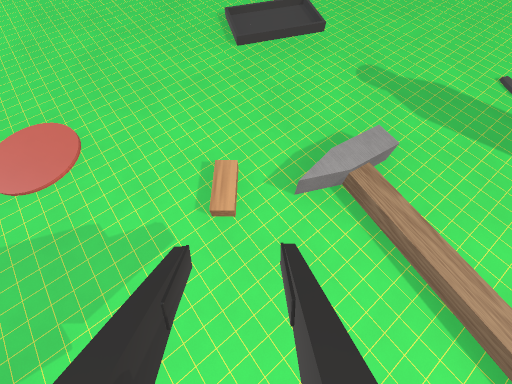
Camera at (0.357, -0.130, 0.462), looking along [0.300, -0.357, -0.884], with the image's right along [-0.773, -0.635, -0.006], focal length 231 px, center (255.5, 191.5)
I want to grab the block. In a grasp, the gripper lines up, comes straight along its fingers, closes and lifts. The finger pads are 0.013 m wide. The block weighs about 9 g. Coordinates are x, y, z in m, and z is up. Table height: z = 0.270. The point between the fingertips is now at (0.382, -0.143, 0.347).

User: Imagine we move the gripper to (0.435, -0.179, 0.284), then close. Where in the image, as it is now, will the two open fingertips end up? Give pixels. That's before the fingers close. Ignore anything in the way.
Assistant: (196, 199) and (248, 197)

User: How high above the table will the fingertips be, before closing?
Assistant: 0.014 m

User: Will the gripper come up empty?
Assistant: No.
